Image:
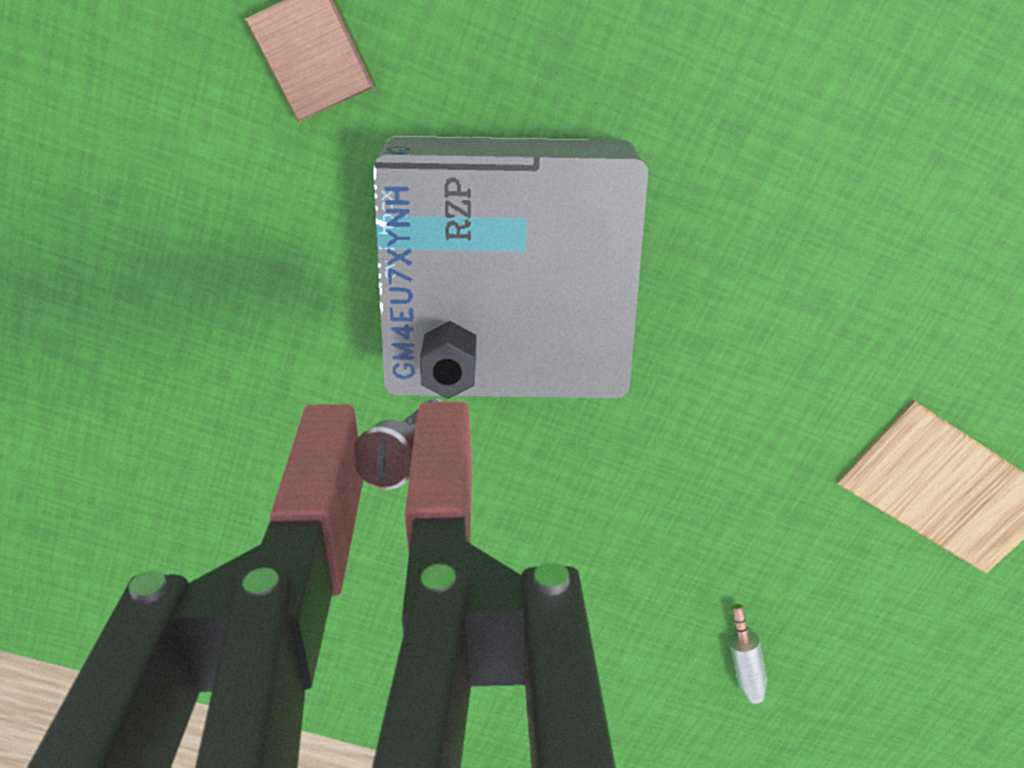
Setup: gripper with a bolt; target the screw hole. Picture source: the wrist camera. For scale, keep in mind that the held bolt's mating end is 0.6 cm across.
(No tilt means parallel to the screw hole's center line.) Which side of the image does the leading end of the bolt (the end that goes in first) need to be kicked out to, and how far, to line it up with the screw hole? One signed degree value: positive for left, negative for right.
15°
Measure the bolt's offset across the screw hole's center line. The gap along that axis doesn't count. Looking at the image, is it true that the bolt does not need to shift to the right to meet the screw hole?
No
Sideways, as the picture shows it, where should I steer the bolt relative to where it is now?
Further right
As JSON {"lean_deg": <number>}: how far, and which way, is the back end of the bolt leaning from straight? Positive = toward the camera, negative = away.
{"lean_deg": 10}
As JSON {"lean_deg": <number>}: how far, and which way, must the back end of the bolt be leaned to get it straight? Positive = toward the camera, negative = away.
{"lean_deg": -10}
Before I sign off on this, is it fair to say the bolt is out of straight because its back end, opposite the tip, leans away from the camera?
No
